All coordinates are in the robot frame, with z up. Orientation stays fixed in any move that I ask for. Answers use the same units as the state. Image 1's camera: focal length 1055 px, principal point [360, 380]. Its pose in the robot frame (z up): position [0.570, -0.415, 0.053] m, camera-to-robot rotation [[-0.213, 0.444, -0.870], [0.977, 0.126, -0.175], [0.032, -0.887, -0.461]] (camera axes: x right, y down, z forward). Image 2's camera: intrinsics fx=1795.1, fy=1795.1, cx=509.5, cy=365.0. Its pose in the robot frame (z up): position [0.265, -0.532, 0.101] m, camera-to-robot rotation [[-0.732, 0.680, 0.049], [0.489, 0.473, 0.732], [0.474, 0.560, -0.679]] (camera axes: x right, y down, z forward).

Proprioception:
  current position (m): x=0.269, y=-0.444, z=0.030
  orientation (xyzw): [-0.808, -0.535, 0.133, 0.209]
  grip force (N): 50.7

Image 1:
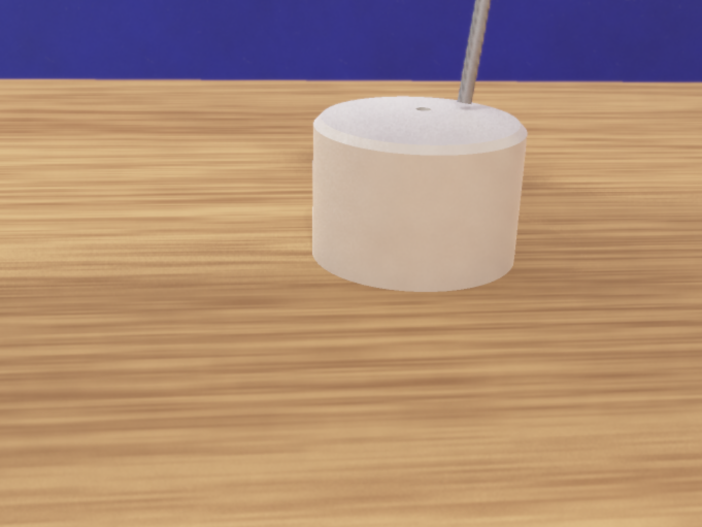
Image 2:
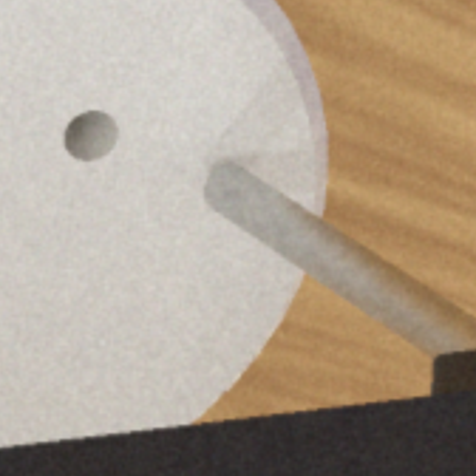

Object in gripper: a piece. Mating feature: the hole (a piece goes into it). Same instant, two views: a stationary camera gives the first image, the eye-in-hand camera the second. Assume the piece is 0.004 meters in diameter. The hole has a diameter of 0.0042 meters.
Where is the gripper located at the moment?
x=0.269, y=-0.444, z=0.030
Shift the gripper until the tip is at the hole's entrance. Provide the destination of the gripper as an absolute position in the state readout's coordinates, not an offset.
x=0.273, y=-0.455, z=0.028
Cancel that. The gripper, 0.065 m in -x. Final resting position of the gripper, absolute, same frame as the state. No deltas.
x=0.204, y=-0.444, z=0.030
